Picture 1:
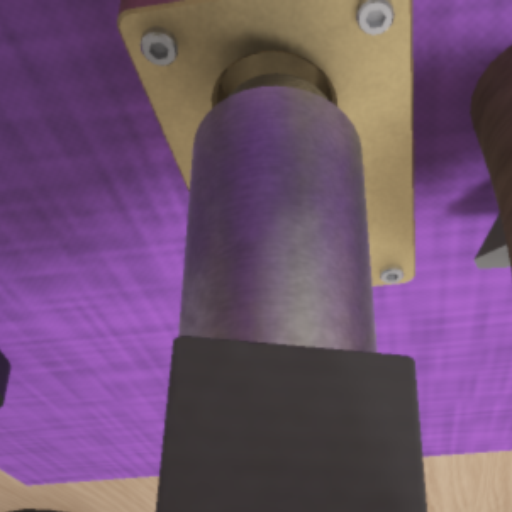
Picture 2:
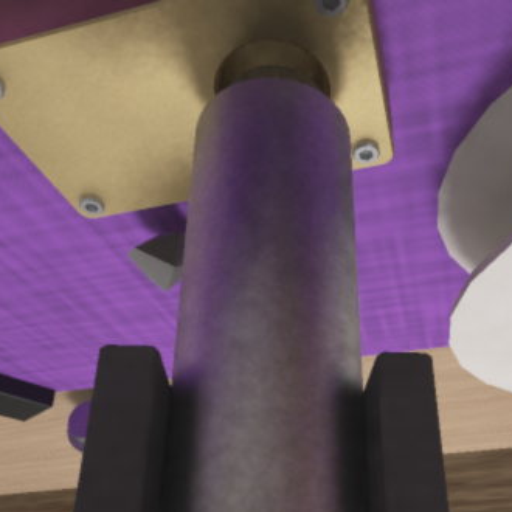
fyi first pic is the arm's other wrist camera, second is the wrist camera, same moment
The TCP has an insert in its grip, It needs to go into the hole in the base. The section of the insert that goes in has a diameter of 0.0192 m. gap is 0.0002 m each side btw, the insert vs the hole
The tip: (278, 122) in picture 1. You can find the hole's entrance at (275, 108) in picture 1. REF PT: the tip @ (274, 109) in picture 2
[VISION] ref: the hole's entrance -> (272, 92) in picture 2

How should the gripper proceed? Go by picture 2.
It's lined up and straight, so push it straight in.
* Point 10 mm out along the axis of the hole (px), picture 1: (274, 152)
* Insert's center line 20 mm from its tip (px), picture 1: (278, 216)
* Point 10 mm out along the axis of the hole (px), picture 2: (271, 133)
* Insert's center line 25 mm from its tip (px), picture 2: (271, 221)
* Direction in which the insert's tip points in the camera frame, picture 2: [-0.01, -0.91, 0.42]
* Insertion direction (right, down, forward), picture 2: [-0.01, -0.91, 0.42]
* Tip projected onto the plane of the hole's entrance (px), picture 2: (274, 95)
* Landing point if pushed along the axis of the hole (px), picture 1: (278, 106)
